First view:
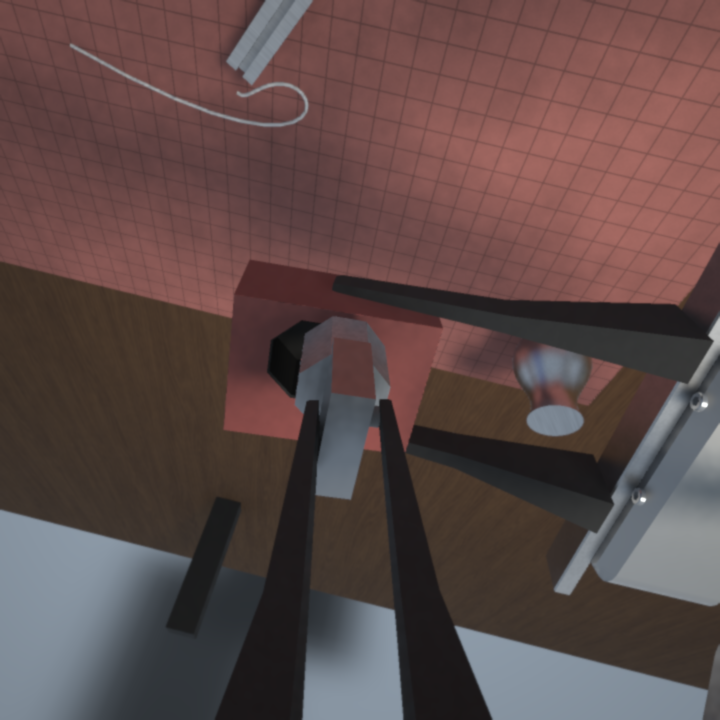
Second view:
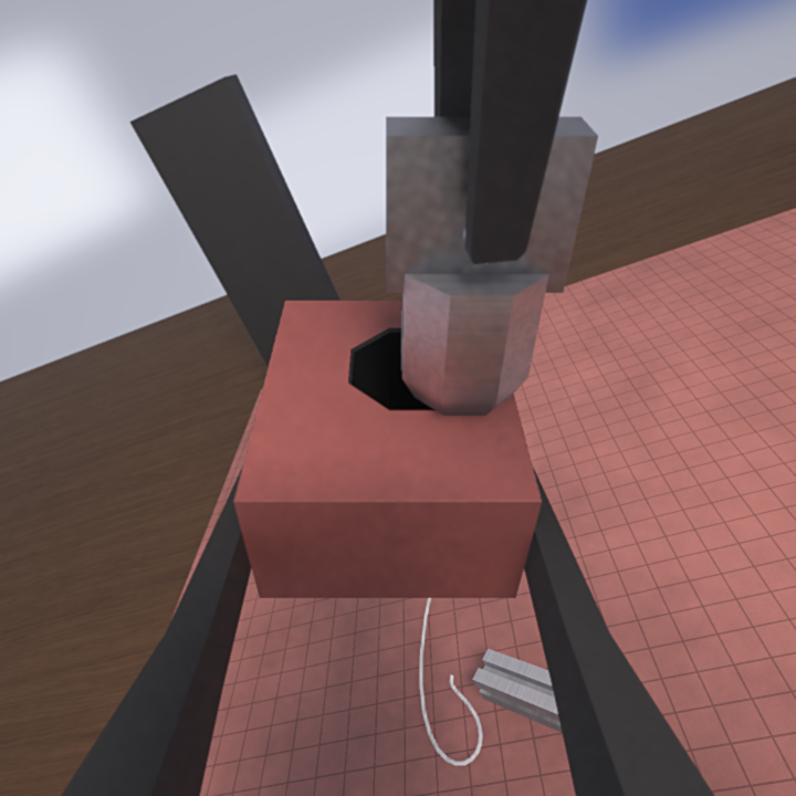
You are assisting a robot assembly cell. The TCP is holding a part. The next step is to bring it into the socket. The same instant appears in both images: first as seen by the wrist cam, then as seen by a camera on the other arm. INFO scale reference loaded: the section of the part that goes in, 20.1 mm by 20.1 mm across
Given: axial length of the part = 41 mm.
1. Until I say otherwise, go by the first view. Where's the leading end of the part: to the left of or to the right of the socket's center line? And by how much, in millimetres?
7 mm right

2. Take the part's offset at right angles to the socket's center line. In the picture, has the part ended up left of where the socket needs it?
No

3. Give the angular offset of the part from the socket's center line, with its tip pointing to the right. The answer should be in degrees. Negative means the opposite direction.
0

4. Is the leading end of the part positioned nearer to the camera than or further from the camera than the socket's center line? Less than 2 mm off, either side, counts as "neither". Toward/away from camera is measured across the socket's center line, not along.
nearer
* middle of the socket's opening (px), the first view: (314, 363)
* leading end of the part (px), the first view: (342, 345)
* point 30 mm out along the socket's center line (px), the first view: (307, 434)
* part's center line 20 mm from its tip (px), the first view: (342, 387)
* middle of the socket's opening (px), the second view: (416, 365)
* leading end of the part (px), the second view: (460, 385)
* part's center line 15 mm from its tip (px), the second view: (468, 309)
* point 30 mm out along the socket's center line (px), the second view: (423, 201)
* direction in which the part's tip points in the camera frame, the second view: [0.00, 0.76, 0.65]
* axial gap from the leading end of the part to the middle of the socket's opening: 1 mm
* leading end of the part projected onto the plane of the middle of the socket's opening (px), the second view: (460, 388)
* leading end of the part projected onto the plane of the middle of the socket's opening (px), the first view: (342, 344)
